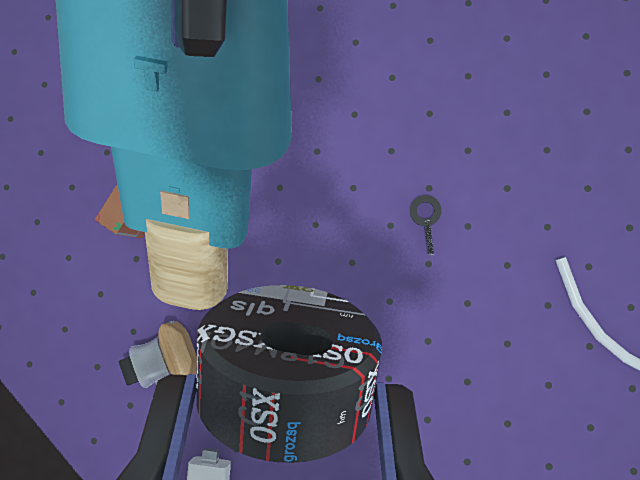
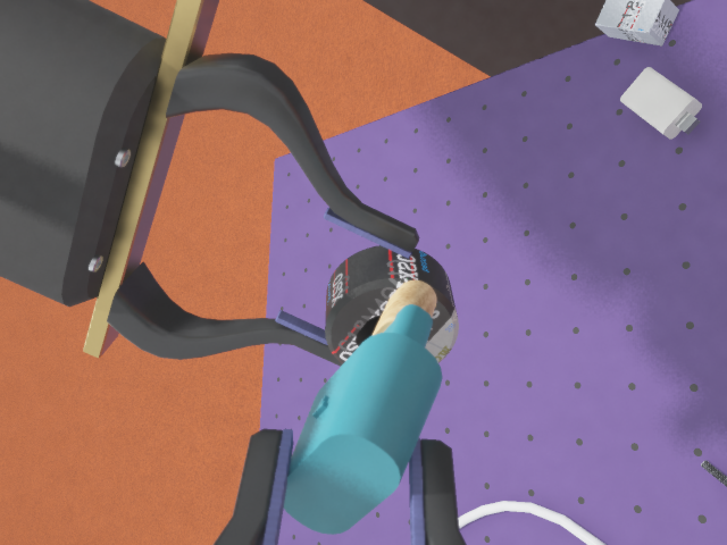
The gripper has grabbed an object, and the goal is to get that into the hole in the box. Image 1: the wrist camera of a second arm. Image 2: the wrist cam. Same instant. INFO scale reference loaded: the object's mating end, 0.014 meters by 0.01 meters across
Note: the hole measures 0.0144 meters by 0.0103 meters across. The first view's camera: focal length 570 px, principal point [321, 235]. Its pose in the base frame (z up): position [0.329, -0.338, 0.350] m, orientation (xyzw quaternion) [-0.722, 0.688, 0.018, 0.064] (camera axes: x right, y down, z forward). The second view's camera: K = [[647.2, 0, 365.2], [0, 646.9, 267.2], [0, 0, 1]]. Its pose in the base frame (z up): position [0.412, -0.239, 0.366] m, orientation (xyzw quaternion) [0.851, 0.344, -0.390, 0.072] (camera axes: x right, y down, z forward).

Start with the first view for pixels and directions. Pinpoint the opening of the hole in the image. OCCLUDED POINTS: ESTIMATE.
[296, 337]

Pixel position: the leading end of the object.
[189, 287]

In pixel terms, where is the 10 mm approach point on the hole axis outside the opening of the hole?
[301, 293]

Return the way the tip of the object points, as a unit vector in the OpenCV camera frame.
[-0.12, 0.73, 0.67]

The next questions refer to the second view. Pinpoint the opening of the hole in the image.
[378, 334]

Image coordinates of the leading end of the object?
[412, 301]

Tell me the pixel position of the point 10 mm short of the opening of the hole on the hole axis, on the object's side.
[379, 359]

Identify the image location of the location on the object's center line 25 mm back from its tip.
[388, 361]

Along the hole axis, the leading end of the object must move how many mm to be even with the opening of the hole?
9.7 mm

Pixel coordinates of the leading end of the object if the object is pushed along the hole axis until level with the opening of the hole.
[409, 278]

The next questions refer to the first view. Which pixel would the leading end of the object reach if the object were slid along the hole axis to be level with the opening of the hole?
[189, 331]

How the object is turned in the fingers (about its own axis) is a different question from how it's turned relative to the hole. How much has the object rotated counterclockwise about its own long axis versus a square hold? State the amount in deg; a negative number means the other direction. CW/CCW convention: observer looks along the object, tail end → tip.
-30

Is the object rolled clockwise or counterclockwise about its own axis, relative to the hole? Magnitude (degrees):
1 degree clockwise

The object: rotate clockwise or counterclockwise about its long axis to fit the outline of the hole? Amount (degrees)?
1 degree counterclockwise

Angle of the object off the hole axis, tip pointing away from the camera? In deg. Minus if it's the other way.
19

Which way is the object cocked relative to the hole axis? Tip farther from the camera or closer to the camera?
farther
